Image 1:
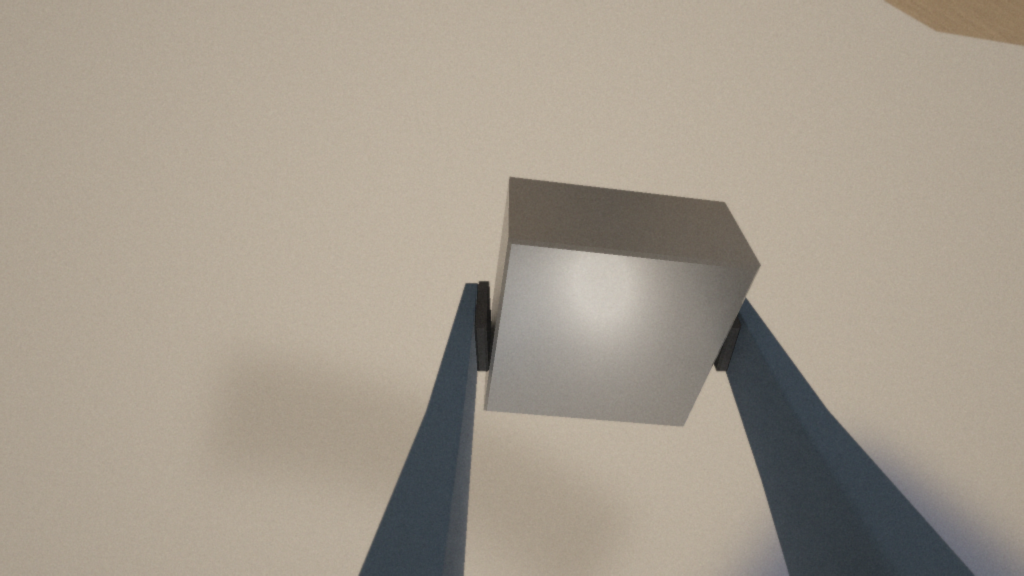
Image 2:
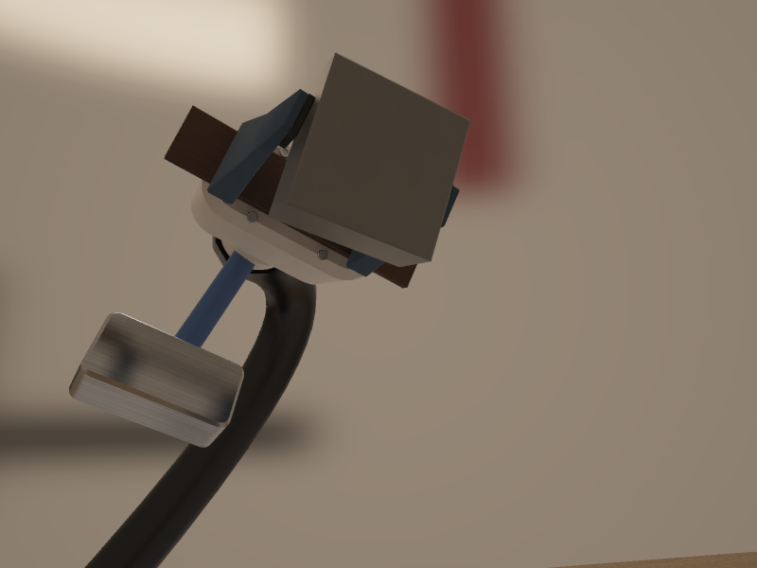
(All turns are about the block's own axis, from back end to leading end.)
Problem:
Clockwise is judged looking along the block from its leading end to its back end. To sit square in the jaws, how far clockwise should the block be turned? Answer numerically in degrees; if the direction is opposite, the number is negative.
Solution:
8
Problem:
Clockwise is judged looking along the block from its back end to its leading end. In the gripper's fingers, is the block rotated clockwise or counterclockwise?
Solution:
Clockwise
